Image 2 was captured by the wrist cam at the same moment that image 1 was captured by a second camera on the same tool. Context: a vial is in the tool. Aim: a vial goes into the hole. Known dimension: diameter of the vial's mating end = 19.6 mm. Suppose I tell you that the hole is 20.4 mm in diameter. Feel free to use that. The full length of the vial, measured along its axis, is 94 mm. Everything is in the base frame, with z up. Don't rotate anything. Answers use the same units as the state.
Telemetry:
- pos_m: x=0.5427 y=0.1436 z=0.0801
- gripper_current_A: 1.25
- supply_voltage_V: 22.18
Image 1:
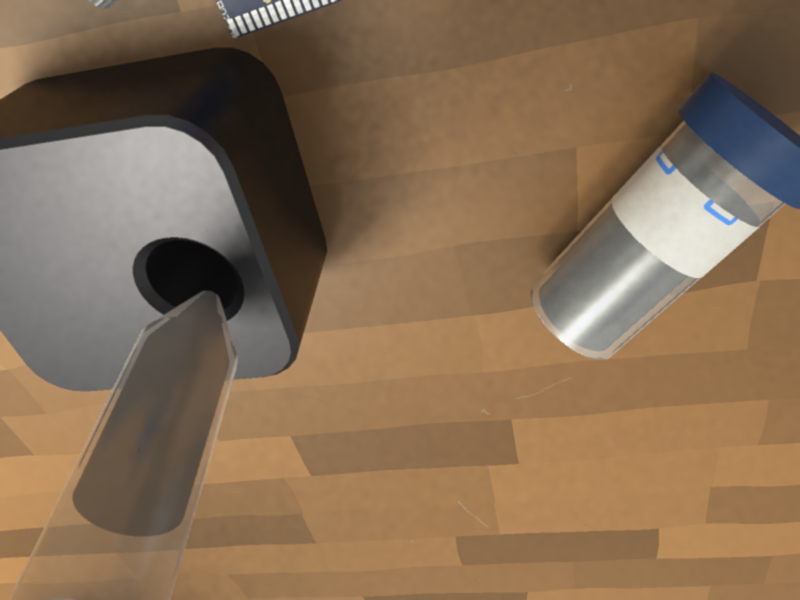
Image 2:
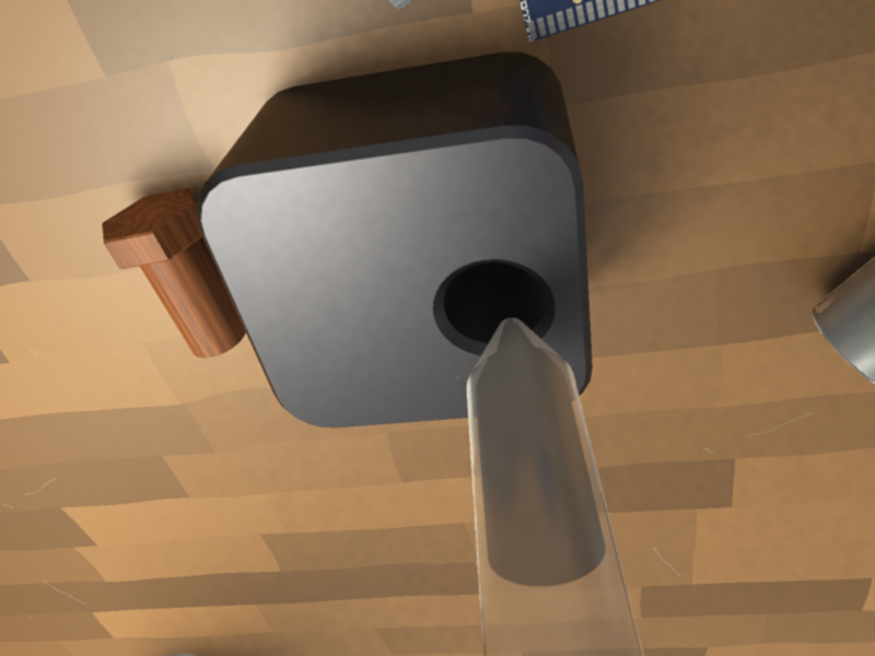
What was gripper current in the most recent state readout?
1.25 A
